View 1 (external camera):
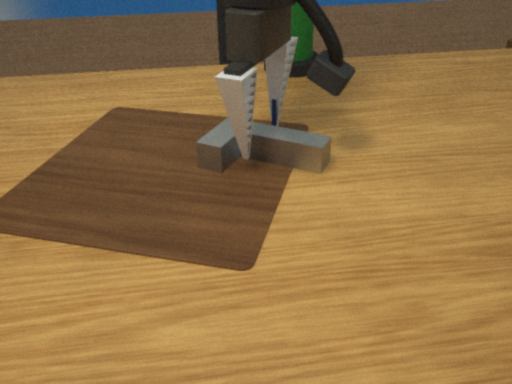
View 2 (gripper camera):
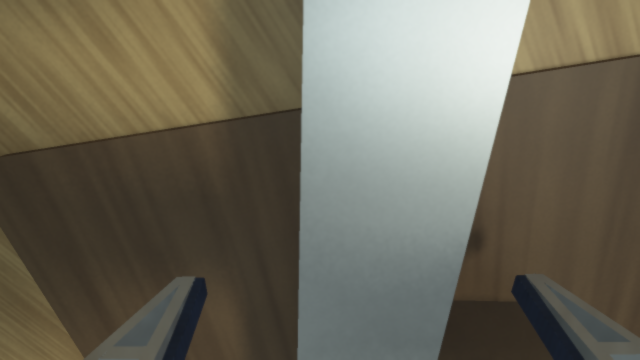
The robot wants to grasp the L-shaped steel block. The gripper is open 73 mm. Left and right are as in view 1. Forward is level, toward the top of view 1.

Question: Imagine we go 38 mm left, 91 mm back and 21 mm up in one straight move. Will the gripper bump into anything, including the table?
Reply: Yes
